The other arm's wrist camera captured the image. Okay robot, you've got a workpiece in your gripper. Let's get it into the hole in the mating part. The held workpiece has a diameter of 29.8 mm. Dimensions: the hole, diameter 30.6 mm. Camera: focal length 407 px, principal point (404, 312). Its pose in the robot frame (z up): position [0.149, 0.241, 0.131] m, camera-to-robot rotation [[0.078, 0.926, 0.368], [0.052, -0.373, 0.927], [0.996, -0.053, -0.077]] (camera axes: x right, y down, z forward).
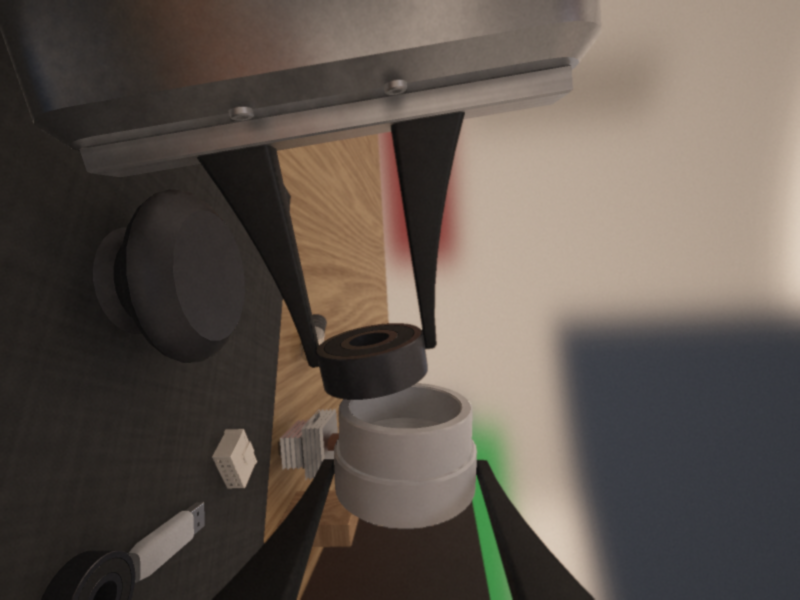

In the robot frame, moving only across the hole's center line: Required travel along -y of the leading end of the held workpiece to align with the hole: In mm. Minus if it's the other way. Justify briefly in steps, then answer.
Move right ≈ 8.2 mm, along [0.09, 0.08, 0.99]
Move to the far side ≈ -2.9 mm, along [0.21, 0.97, -0.10]
y: 8.2 × 0.08 + -2.9 × 0.97 = -2.2 mm
=> 2.2
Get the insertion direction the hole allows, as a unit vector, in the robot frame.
[0.97, -0.22, -0.07]
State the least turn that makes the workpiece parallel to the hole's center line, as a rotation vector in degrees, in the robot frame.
[2, 9, -5]
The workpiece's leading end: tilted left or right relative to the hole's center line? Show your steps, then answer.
Leading end at (376, 375)
10 mm back along its center line: (369, 341)
If it were straight, that would be at (375, 340)
The difference has a component of 6.0 px left
At about 3.6 px/mm, that's 6.0 / 3.6 = 1.7 mm
Its back end leans asin(1.7 / 10) = 10° that way, so its leading end points right
=> right
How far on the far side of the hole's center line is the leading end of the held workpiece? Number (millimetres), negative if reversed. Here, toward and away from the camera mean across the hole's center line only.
2.9
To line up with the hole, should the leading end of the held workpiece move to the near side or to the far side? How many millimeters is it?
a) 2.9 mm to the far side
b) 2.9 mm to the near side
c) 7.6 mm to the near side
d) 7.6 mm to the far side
b
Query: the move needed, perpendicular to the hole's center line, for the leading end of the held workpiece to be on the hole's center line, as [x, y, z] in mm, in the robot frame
[0.1, -2.1, 8.5]
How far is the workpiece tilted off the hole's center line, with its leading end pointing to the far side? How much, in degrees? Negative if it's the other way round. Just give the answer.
4
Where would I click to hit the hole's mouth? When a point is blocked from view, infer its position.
(405, 403)
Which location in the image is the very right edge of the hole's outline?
(459, 403)
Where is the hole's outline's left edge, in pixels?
(350, 404)
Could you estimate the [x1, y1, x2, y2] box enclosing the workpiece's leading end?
[323, 355, 428, 399]
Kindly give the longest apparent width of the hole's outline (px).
110 px
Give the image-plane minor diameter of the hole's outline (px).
42 px
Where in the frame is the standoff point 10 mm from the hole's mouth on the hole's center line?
(405, 369)
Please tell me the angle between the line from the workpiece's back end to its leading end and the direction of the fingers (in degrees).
0°
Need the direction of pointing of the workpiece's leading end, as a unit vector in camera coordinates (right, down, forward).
[0.16, 0.96, 0.24]
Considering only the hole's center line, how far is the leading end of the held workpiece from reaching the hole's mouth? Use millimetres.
7.4 mm
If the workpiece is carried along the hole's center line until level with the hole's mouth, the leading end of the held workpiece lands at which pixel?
(376, 400)
